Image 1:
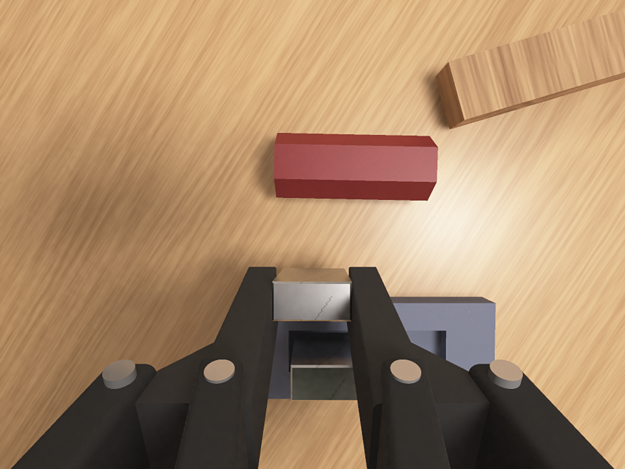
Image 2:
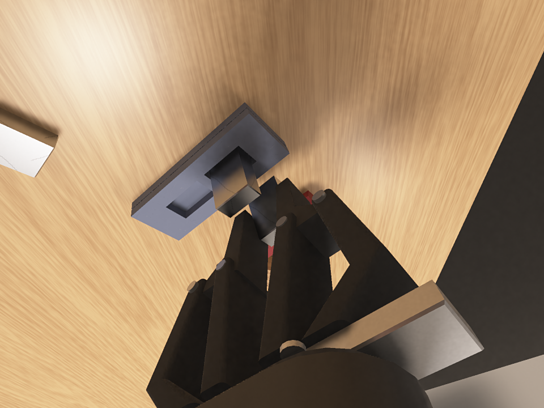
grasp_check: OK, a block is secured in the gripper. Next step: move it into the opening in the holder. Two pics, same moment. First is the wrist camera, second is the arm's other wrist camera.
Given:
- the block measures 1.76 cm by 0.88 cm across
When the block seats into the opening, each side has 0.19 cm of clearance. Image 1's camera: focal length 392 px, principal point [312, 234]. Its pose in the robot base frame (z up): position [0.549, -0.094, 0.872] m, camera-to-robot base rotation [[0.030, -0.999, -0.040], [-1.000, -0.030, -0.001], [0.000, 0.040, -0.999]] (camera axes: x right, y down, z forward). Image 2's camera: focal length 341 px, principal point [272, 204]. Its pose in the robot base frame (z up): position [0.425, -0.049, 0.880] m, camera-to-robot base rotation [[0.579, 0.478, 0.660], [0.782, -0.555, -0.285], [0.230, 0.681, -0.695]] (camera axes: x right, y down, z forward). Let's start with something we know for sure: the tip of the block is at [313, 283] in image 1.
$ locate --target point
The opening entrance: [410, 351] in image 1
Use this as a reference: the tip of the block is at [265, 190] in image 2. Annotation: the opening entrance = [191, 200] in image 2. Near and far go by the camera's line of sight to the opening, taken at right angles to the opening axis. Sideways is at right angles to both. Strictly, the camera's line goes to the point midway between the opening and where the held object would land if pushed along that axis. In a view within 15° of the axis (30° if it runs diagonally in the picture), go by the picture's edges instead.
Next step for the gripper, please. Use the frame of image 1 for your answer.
Shift the block 16 mm right and 32 mm away from the camera. Then slide it straight in.
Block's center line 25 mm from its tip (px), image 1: [312, 299]
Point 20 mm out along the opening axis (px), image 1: [430, 378]
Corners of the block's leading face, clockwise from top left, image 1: [285, 269], [342, 269], [342, 296], [285, 296]
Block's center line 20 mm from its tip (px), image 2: [275, 219]
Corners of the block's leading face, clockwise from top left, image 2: [247, 196], [273, 175], [283, 183], [257, 203]
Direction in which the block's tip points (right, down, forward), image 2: [-0.26, -0.68, 0.69]
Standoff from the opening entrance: 3 mm
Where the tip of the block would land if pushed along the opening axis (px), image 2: [264, 186]
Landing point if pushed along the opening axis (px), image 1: [313, 281]

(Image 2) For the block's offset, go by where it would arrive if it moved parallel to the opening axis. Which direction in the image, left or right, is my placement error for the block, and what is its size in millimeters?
Right, 36 mm

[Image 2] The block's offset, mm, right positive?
36 mm
